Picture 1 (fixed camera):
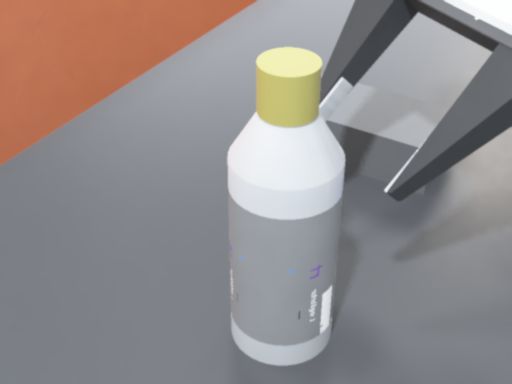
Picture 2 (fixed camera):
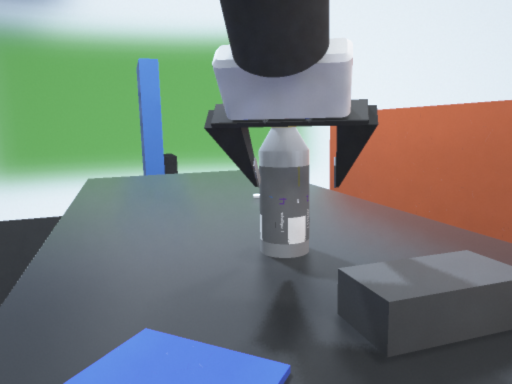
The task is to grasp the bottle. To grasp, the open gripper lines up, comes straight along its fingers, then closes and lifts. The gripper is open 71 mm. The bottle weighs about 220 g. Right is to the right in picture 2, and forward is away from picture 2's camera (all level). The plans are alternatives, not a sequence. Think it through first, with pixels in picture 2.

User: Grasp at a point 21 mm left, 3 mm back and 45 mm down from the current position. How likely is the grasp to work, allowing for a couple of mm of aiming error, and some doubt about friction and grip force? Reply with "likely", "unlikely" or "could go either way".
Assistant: Open fingertips: (239, 229) and (311, 231)
Their height above the table: 38 mm
Way in: clear.
Between the pads: nothing. They close 38 mm short of it.
Answer: unlikely

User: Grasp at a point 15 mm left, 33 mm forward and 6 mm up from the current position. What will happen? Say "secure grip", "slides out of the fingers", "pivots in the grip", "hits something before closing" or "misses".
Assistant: Open fingertips: (245, 173) and (313, 173)
Their height above the table: 89 mm
Way in: clear.
The fingers overlap it by 13 mm from their tips.
They meet a corner or a slope.
That's too steep for friction to hold.
Answer: slides out of the fingers

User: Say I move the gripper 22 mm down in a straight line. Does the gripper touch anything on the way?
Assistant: Path of the gripper's tip: (296, 183) to (296, 206)
Height above the table: 83 mm to 61 mm
Nothing is in the way.
Answer: No
